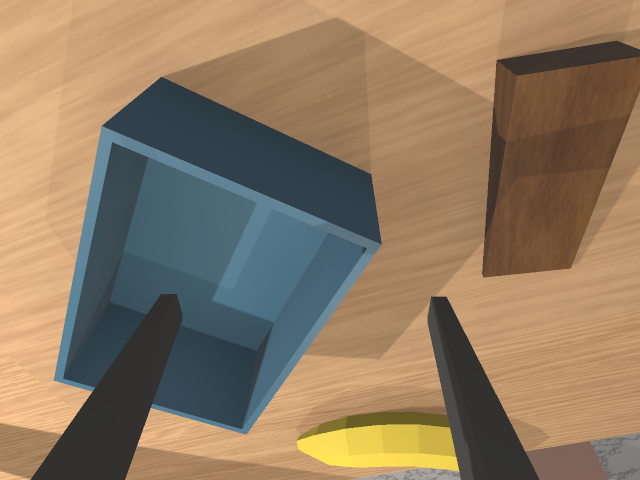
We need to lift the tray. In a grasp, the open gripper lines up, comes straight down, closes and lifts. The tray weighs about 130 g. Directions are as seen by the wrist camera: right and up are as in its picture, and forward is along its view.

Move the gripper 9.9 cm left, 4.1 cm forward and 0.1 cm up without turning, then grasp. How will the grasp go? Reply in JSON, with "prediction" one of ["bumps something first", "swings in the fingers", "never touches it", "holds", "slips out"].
{"prediction": "holds"}
